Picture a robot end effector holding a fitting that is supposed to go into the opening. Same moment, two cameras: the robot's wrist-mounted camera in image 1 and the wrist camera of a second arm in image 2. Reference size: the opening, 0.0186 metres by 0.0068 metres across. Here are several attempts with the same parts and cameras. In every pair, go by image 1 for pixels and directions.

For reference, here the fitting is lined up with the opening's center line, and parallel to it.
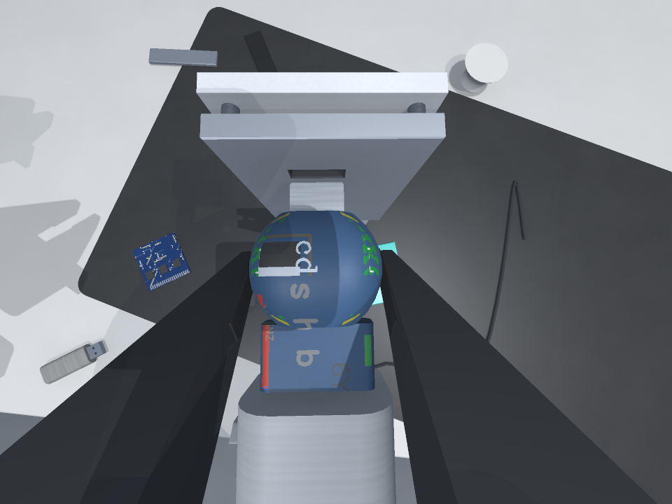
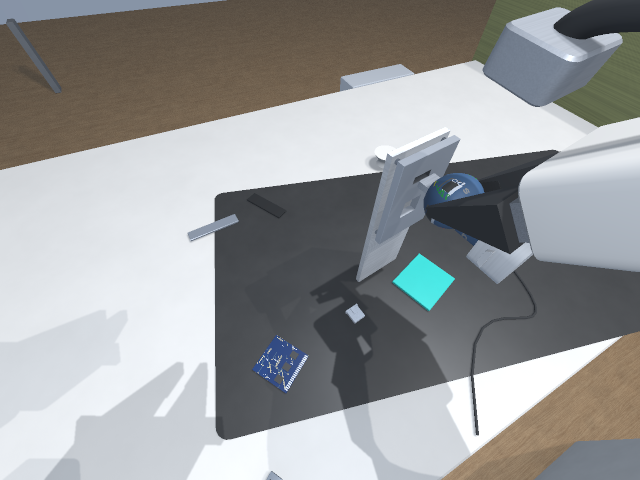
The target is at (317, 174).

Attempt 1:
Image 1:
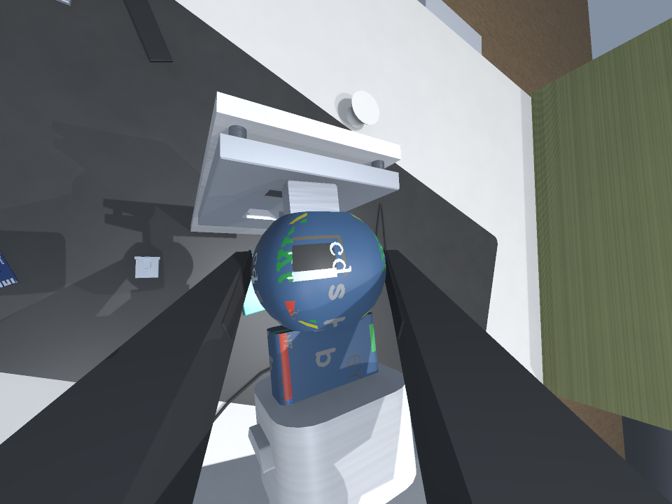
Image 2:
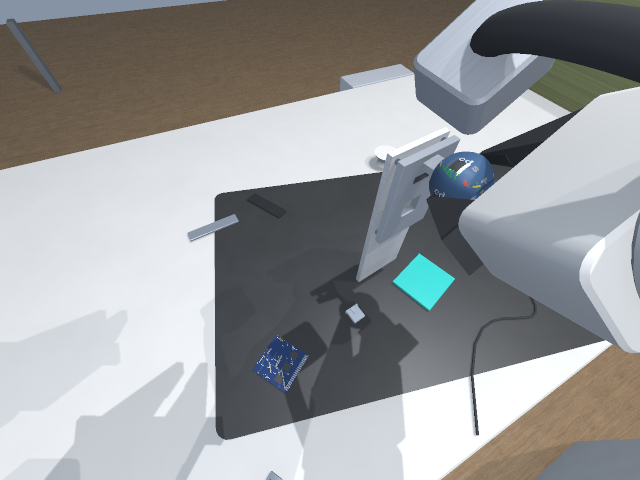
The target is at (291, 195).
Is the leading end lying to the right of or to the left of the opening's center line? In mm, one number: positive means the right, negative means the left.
+6.7
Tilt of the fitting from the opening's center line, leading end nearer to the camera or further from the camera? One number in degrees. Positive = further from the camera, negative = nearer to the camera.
-1
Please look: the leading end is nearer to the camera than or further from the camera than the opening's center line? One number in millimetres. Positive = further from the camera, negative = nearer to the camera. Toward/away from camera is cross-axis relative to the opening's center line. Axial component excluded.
-15.0
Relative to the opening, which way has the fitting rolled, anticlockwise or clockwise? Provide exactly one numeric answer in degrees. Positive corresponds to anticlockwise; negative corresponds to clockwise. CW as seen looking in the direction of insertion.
+1
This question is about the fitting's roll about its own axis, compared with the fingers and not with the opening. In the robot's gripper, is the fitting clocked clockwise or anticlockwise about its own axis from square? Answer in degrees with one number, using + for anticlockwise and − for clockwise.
-29
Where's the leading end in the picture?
(309, 185)
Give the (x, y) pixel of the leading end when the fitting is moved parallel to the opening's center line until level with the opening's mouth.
(309, 182)

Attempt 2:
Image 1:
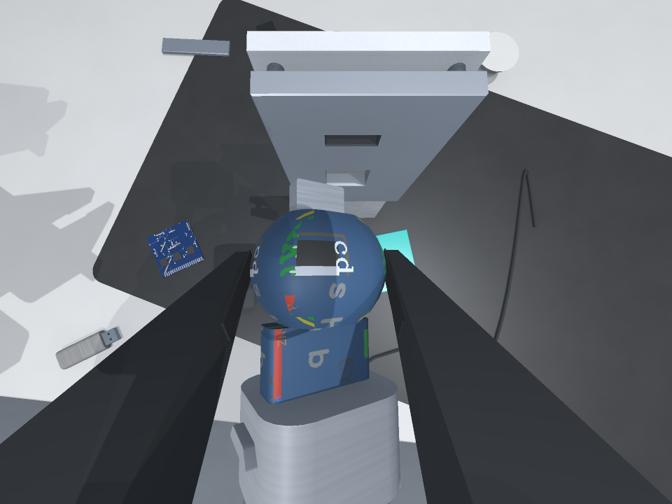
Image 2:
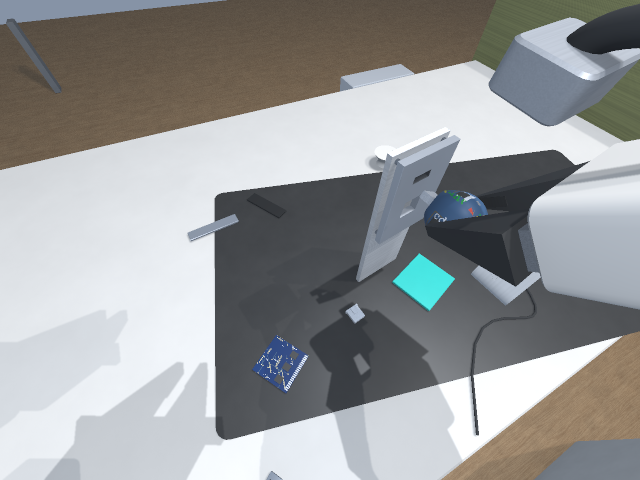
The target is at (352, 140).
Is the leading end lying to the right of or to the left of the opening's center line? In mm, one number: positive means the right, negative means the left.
-12.5
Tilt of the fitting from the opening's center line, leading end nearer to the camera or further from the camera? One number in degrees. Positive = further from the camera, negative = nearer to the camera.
0
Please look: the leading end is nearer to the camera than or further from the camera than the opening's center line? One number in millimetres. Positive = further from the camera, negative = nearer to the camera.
-0.8
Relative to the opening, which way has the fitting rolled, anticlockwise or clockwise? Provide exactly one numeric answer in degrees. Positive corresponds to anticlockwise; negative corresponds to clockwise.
-31
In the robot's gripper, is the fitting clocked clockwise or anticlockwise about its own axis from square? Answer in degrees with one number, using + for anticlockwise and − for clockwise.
-31
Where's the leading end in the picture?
(317, 185)
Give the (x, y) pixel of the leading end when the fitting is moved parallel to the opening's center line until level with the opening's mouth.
(317, 140)

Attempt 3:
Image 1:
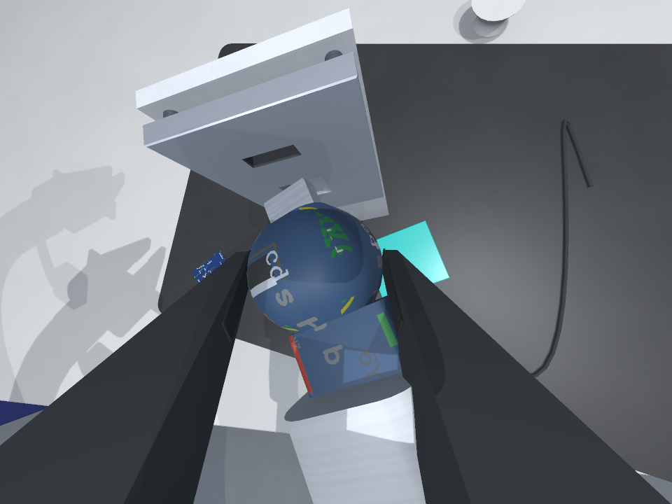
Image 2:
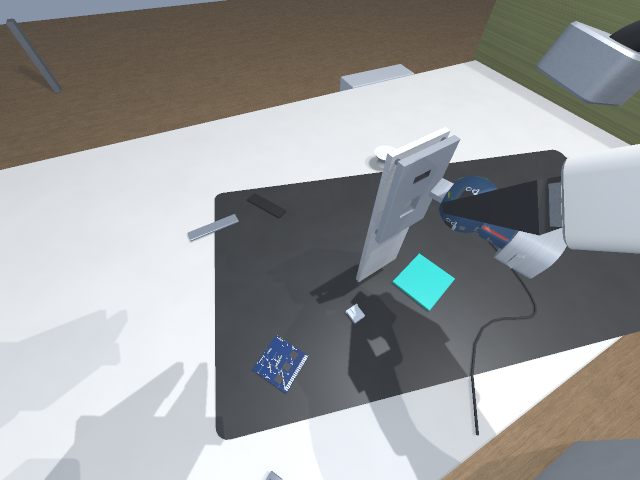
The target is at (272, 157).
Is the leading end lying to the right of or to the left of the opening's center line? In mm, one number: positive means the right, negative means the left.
+3.7
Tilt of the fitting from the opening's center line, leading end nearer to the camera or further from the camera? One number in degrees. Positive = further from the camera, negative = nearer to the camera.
+5
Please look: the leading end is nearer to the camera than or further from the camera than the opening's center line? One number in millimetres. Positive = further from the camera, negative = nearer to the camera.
+1.0
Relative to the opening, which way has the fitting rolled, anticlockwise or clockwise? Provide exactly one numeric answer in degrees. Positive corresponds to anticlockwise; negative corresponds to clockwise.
+11
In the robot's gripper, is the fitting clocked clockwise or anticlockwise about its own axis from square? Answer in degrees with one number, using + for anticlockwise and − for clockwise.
+26
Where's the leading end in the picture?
(287, 192)
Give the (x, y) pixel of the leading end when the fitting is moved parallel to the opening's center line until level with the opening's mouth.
(282, 157)
